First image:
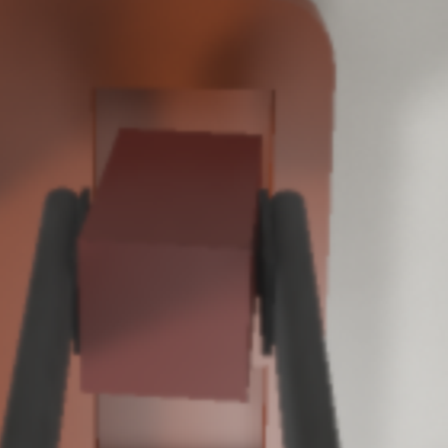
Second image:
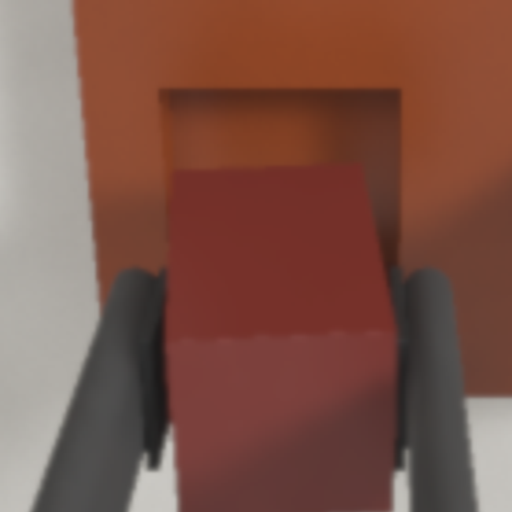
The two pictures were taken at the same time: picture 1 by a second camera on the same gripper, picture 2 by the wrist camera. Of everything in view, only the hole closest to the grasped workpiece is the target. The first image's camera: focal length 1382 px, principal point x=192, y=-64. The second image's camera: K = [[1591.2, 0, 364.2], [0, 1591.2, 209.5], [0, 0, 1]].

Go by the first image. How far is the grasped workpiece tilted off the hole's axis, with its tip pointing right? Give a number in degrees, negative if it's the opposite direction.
5

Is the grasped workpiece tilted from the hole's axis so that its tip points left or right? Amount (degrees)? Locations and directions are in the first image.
Right, 5°

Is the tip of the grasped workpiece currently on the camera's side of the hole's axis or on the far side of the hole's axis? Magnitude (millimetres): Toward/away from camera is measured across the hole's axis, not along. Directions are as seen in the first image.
Camera's side, 1 mm

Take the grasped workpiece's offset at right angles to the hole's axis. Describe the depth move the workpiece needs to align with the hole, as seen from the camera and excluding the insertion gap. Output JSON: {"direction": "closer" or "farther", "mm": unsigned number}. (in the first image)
{"direction": "farther", "mm": 1}
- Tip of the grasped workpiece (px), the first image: x=190, y=197
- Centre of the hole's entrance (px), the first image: x=182, y=173
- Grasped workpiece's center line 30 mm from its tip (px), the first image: x=169, y=296
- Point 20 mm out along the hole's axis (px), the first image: x=182, y=230
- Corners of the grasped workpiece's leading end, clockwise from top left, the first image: x=119, y=127, x=262, y=134, x=259, y=265, x=119, y=258
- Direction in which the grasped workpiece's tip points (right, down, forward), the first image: [0.09, -0.25, 0.96]
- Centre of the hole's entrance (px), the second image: x=283, y=196
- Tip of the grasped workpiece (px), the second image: x=269, y=249
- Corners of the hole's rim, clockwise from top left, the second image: x=158, y=87, x=402, y=87, x=399, y=297, x=172, y=297
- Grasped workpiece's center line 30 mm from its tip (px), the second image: x=281, y=393
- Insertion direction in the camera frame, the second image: [0.00, -0.46, 0.89]
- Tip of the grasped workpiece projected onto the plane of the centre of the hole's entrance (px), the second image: x=274, y=205
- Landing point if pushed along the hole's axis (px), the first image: x=190, y=166

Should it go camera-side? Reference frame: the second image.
Yes.

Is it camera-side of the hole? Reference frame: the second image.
No.

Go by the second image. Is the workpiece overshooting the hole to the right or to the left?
left

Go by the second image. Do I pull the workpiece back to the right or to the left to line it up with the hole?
right
